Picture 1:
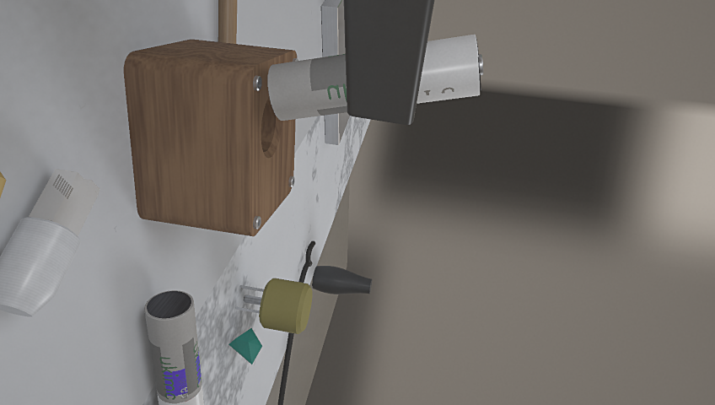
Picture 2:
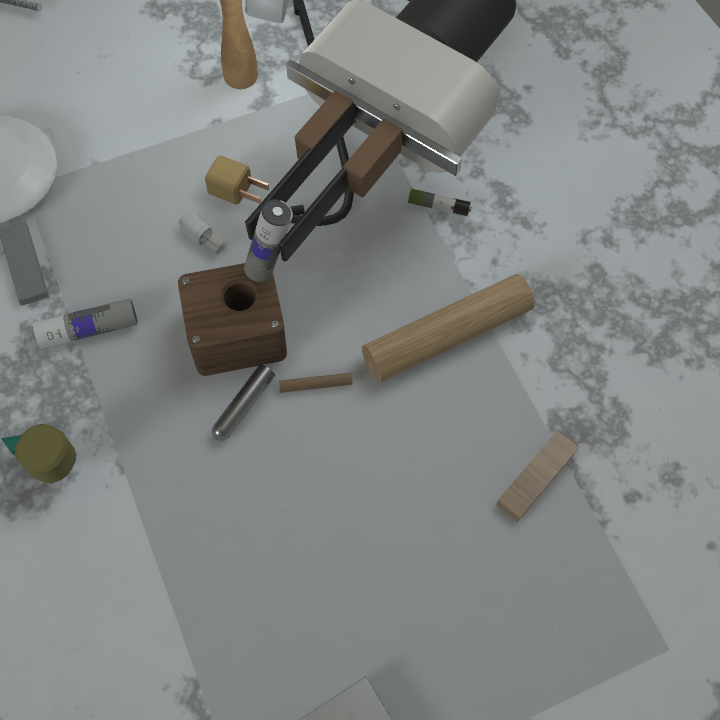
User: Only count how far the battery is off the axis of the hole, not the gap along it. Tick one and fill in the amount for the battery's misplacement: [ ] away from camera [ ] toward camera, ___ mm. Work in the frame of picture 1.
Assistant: Toward camera, 16.1 mm

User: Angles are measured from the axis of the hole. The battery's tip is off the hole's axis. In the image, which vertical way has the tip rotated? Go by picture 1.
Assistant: Down

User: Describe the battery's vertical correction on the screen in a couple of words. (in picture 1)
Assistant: Move it down

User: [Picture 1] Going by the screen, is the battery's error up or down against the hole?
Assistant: The error is up on the screen.

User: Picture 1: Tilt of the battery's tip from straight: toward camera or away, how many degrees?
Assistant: Away, 2°

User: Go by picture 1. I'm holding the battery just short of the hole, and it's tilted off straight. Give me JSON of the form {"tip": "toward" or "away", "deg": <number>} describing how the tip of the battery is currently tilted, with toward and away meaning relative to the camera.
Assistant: {"tip": "away", "deg": 2}

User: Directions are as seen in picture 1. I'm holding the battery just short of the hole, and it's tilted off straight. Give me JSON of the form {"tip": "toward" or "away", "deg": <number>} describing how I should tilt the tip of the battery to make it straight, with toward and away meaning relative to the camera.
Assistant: {"tip": "toward", "deg": 2}
